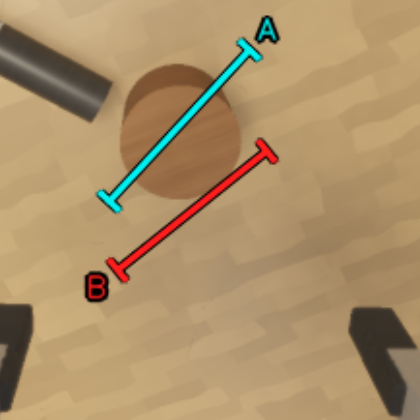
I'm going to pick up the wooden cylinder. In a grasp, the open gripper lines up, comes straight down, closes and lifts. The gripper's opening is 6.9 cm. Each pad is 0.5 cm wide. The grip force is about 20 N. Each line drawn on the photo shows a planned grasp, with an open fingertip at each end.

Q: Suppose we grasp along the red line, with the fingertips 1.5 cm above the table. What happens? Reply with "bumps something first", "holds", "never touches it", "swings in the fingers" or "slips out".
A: never touches it
